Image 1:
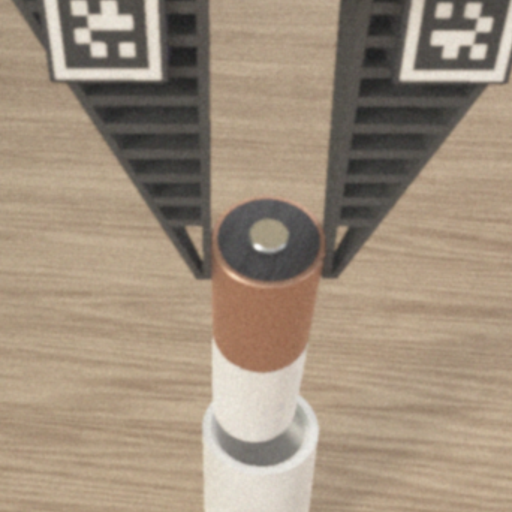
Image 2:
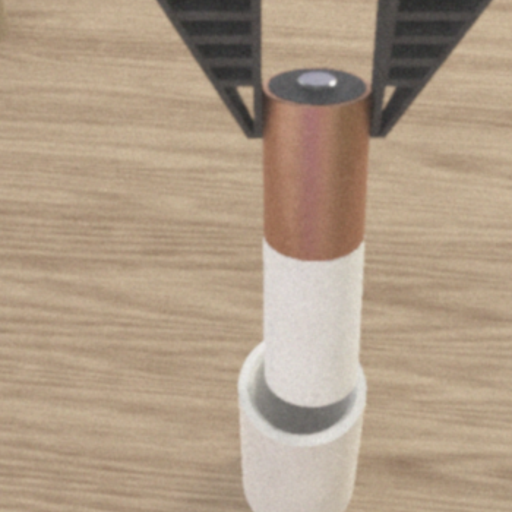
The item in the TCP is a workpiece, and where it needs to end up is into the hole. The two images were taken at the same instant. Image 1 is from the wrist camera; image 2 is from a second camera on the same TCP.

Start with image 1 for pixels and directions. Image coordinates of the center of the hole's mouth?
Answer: (260, 426)

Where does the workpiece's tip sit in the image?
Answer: (254, 402)

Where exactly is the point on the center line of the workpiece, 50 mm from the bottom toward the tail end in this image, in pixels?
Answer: (263, 297)

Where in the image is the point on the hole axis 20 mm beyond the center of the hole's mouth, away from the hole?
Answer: (262, 373)

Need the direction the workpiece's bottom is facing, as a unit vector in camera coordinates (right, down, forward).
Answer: [-0.03, 0.59, 0.80]

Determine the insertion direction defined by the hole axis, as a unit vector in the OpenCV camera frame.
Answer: [-0.02, 0.79, 0.62]

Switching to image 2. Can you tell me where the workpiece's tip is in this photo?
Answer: (311, 372)

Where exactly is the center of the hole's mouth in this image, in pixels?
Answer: (302, 384)

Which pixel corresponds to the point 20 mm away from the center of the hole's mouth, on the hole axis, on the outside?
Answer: (304, 333)

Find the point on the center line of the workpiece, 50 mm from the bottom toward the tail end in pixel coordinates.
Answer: (315, 177)

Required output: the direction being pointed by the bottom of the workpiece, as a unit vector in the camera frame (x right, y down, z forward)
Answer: [-0.01, 0.92, 0.39]

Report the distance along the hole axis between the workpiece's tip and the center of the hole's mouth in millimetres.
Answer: 7.3 mm

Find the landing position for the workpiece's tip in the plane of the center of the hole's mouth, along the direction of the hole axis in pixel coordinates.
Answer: (310, 390)

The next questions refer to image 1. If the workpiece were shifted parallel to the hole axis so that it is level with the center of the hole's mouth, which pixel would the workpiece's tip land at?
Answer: (253, 421)

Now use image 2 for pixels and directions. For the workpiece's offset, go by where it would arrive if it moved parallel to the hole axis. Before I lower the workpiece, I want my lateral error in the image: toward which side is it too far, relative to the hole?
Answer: The right.

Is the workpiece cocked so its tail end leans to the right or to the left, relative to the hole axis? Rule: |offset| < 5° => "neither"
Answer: neither

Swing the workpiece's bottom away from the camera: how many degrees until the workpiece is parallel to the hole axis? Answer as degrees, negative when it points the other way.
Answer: 15

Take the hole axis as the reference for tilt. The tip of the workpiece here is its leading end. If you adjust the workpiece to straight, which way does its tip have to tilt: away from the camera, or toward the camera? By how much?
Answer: Away from the camera, 15 degrees

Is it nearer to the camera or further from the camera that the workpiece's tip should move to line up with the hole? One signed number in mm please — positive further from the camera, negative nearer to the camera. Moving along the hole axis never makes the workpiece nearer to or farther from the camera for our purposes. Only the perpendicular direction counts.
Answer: 1.4

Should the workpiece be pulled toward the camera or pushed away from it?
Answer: pushed

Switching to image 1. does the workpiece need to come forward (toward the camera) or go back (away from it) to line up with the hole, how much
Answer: forward, 1.4 mm

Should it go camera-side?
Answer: Yes.
